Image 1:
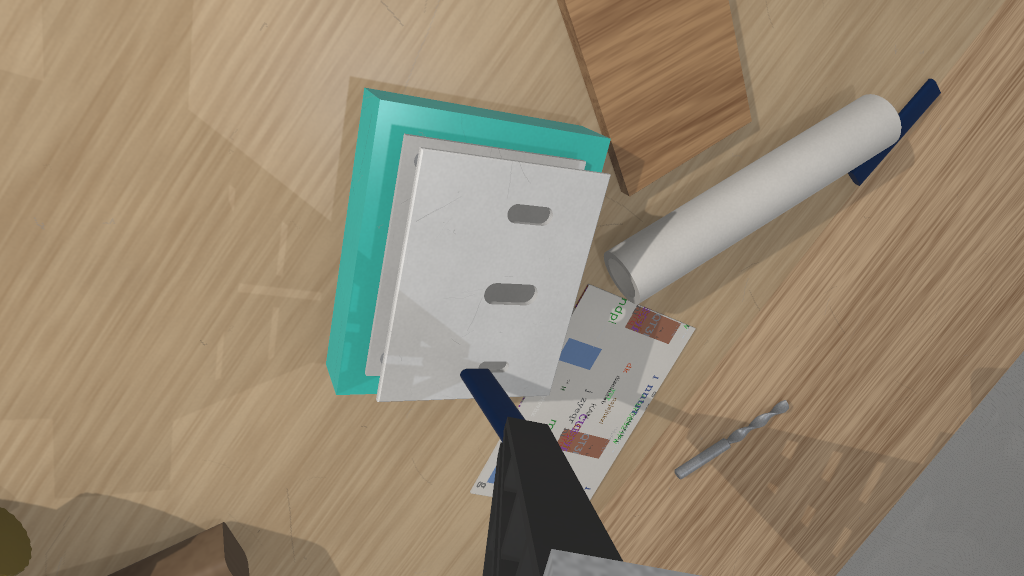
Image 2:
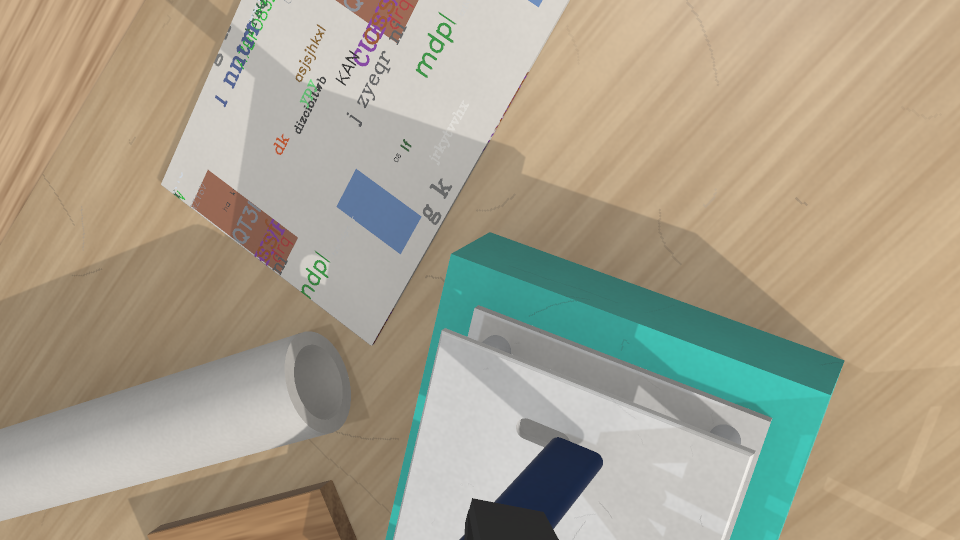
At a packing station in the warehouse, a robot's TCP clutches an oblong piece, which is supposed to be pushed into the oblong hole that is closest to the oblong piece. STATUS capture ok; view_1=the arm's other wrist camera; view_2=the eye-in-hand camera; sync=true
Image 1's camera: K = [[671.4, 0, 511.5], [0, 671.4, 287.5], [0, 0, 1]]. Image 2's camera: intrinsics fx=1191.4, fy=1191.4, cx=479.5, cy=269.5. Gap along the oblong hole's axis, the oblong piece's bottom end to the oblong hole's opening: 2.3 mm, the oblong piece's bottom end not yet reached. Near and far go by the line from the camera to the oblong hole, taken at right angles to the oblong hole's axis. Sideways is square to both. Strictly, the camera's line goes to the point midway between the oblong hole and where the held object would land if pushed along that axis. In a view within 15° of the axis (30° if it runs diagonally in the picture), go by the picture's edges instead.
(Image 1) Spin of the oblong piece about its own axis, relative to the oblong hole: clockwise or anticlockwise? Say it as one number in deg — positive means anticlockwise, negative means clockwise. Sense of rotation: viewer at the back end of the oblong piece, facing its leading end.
0.0
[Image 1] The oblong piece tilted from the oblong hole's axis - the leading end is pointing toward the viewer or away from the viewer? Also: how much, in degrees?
0.0 degrees
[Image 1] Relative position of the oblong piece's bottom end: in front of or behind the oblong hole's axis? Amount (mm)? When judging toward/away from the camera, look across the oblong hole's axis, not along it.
3.7 mm in front
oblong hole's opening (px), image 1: (493, 367)
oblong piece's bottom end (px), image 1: (475, 373)
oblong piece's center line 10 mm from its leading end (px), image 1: (489, 394)
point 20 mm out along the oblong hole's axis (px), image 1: (524, 409)
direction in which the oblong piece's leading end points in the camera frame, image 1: [-0.40, -0.41, 0.82]
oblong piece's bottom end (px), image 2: (576, 454)
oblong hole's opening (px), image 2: (542, 435)
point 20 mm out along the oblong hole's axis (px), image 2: (491, 489)
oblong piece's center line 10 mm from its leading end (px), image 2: (552, 481)
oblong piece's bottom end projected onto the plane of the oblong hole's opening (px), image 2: (581, 448)
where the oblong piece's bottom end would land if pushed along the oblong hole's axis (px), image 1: (472, 369)
